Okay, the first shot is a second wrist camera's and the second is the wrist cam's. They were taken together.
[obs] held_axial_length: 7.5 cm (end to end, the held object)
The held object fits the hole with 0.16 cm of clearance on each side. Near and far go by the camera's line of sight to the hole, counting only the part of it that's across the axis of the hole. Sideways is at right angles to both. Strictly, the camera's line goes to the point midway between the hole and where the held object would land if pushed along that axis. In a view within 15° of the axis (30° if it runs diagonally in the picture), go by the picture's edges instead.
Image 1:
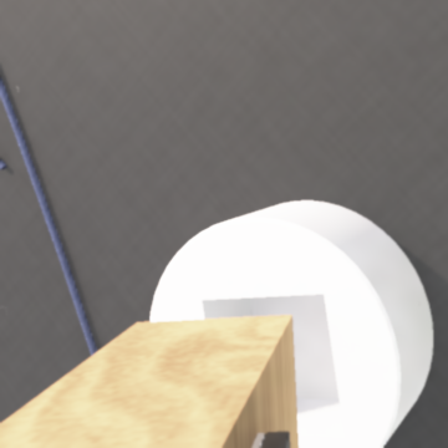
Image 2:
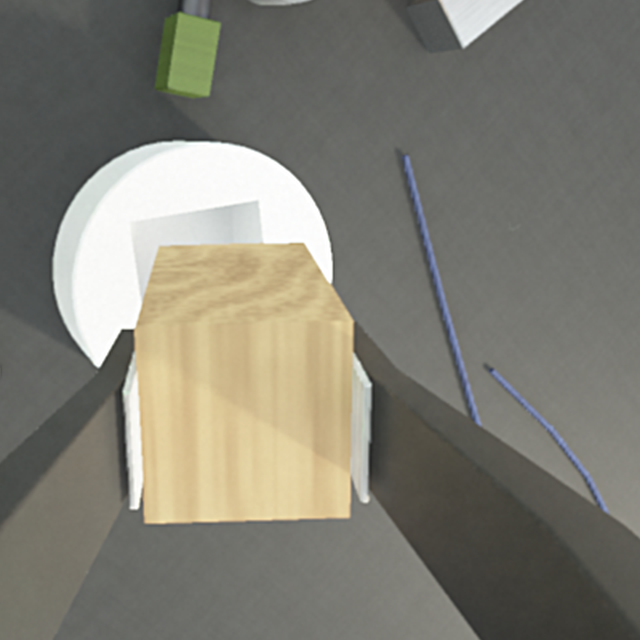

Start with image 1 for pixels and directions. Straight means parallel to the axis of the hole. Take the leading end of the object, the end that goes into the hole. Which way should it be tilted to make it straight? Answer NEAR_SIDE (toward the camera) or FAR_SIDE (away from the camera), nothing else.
NEAR_SIDE
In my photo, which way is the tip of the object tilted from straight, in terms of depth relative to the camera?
Away from the camera
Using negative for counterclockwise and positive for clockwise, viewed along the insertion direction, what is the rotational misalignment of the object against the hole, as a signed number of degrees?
+5°
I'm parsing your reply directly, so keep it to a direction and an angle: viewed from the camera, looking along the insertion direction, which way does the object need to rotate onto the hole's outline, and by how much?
counterclockwise 5°
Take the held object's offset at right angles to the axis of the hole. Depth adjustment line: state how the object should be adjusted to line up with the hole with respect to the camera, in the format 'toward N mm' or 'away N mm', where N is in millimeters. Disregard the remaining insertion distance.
away 5.2 mm
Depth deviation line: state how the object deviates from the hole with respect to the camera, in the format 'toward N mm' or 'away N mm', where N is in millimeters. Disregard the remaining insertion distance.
toward 5.2 mm
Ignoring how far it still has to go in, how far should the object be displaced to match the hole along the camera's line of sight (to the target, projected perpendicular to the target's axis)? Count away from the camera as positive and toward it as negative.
+5.2 mm
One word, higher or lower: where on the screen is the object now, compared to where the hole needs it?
higher
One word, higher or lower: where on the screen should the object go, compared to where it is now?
lower
